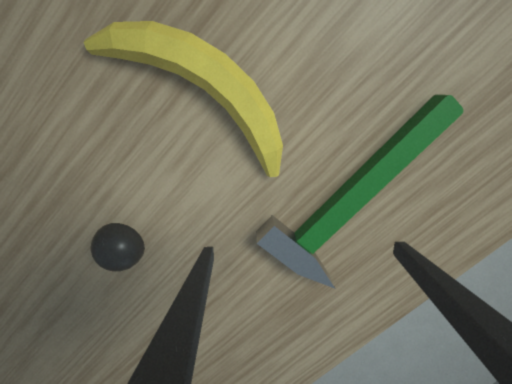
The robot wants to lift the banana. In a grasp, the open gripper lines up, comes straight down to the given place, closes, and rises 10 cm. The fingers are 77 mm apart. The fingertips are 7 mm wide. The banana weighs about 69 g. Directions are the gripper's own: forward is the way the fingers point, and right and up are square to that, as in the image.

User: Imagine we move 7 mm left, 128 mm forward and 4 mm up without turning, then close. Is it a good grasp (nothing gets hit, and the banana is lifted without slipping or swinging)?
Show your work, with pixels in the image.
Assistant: Open fingertips: (221, 164) and (315, 162)
Their height above the table: 5 mm
Way in: clear.
The fingers overlap it by 11 mm from their tips.
Width at the pads: 17 mm
Once gripped, the pads press on it about 15° from head-on.
Weight: about 69 g
Center of mass: (207, 83), 78 mm horizontally from the middle of where it's gripped
The pads can hold that.
Answer: Yes

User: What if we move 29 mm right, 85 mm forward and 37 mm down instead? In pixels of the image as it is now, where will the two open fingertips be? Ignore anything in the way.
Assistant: (269, 232) and (372, 229)

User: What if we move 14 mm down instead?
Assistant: (215, 280) and (389, 275)

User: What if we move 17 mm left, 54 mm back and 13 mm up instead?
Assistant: (113, 331) and (435, 320)

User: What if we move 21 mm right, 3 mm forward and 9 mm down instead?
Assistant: (263, 265) and (434, 260)

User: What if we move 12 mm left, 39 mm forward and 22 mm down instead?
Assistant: (202, 249) and (336, 245)

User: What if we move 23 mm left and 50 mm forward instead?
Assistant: (183, 207) and (315, 203)

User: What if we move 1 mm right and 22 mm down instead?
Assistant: (219, 295) and (388, 290)
